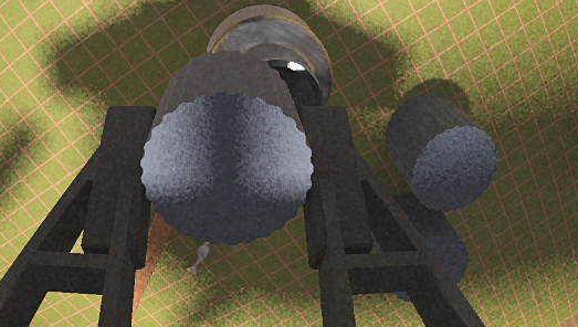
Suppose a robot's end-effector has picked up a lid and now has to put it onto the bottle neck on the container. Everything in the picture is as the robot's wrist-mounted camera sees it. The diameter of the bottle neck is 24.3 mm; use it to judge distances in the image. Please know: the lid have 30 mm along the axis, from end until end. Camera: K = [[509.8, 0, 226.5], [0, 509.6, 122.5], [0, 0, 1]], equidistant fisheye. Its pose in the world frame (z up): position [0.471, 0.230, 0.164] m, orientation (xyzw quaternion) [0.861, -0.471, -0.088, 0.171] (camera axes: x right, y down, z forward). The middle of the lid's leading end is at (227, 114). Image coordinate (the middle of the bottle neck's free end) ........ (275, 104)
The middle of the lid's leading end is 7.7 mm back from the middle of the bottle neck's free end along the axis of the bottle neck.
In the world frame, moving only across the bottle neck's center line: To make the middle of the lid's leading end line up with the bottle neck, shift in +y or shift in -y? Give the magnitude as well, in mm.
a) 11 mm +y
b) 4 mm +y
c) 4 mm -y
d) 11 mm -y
d
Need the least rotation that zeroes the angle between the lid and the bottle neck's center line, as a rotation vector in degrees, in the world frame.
[1, 0, 0]
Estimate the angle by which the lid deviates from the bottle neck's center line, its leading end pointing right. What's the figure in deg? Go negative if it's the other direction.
1
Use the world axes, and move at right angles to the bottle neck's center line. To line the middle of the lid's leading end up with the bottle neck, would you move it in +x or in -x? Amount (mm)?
+x, 6 mm
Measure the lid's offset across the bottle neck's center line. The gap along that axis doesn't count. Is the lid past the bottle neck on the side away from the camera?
No
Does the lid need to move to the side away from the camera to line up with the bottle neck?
Yes
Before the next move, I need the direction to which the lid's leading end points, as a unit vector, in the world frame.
[0.00, -0.01, -1.00]
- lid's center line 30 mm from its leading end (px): (227, 174)
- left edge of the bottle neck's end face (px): (229, 112)
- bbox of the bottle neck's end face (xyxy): [229, 59, 321, 147]
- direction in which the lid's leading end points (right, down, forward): [0.00, -0.37, 0.93]
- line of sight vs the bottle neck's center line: 21 degrees
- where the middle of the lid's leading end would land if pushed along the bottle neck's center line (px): (226, 103)
